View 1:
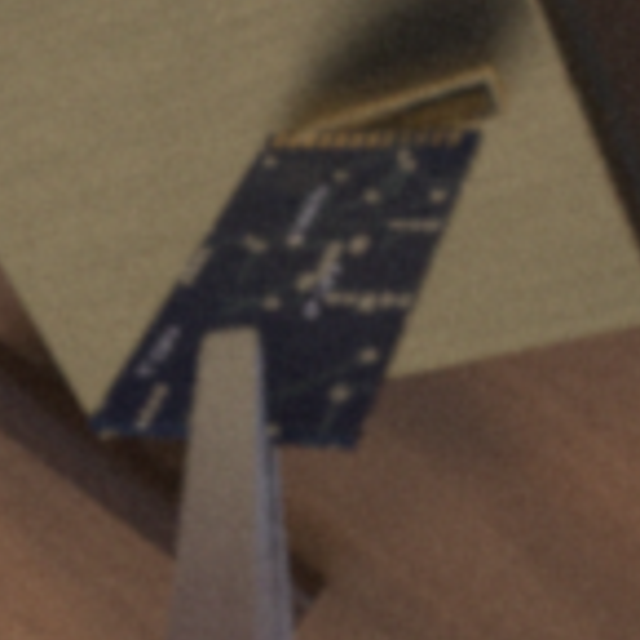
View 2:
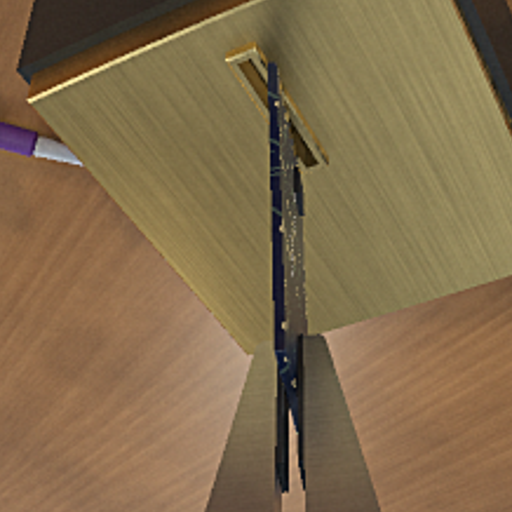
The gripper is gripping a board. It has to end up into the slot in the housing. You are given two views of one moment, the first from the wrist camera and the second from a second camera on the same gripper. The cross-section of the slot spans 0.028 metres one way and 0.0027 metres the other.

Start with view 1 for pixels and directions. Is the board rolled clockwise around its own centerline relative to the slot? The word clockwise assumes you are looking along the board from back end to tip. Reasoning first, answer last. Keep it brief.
Across its tip, its midline runs from (270, 138) to (482, 134)
Matched to the slot, that would run from (279, 165) to (475, 105)
So it's rolled about 17° clockwise
So: yes
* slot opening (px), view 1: (379, 131)
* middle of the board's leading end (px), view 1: (373, 136)
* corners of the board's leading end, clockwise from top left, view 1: (269, 133), (482, 128), (483, 140), (271, 144)
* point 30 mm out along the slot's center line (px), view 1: (313, 258)
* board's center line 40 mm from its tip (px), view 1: (280, 314)
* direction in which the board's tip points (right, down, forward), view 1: [0.39, -0.54, 0.75]
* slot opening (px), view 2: (280, 116)
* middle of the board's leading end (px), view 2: (284, 119)
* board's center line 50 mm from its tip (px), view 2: (292, 343)
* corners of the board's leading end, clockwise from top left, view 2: (267, 62), (276, 60), (300, 171), (291, 172)
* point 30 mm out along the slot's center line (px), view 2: (284, 239)
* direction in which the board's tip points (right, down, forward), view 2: [0.04, -0.78, 0.63]
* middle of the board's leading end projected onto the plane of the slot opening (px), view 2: (284, 118)
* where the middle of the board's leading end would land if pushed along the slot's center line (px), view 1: (373, 136)
